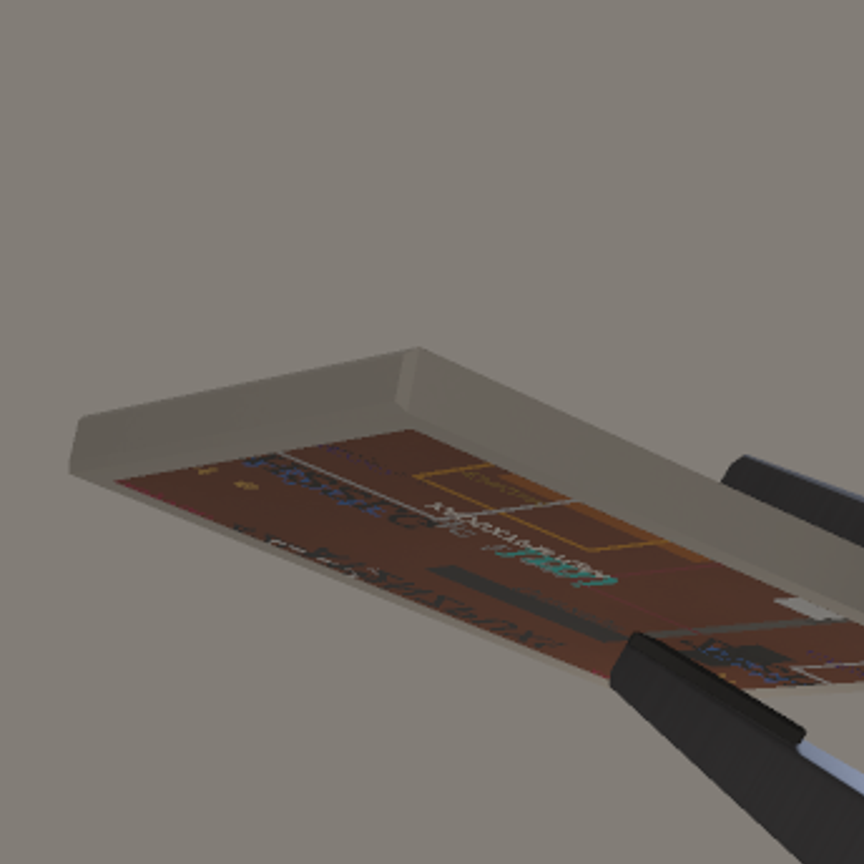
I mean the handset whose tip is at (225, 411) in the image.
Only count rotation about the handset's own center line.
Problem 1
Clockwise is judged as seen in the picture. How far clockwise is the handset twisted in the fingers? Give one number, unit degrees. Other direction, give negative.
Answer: -31
